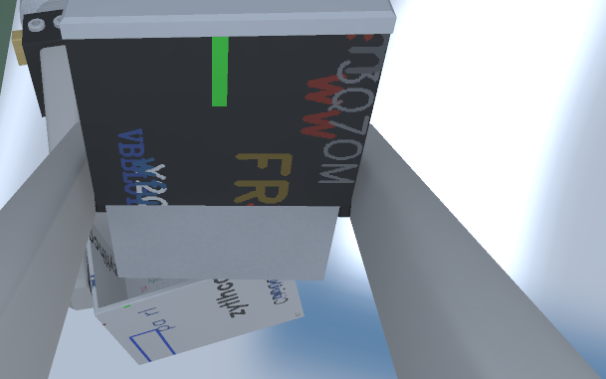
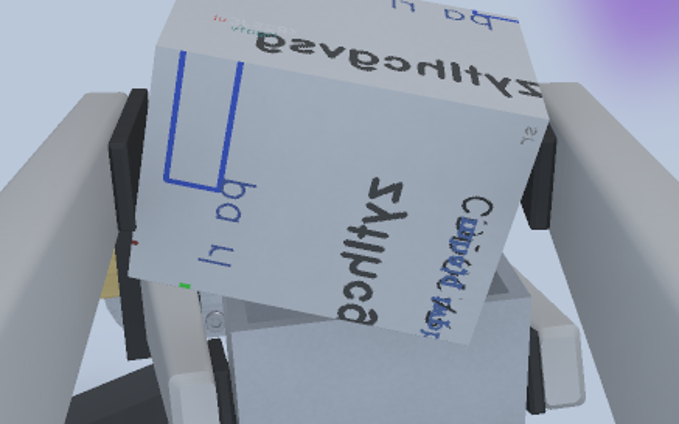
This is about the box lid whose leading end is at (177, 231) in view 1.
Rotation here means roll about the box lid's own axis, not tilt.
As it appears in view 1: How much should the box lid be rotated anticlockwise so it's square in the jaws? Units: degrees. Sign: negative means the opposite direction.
-3
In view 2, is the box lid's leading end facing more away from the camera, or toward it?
Away
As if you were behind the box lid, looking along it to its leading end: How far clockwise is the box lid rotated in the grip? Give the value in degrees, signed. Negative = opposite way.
3
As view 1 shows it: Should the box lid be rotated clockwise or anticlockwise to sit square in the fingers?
Clockwise
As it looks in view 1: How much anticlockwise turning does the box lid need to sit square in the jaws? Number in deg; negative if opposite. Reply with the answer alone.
-3
